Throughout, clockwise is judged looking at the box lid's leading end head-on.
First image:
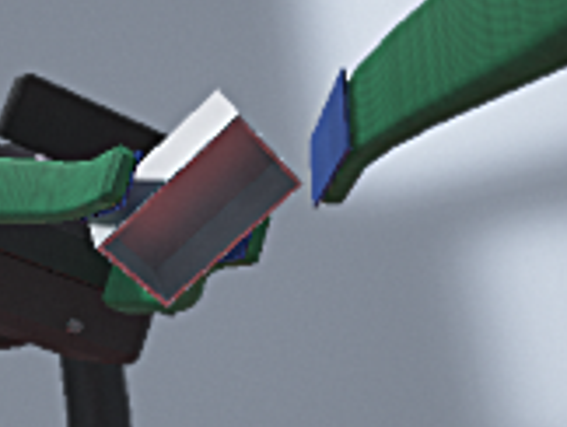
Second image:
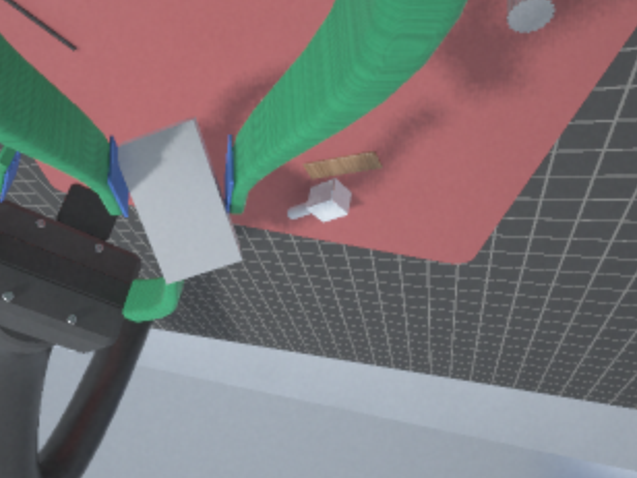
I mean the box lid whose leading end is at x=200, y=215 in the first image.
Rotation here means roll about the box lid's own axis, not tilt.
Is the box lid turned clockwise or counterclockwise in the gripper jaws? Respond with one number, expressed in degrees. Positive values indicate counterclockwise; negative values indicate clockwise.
-19

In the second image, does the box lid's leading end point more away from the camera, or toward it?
Away
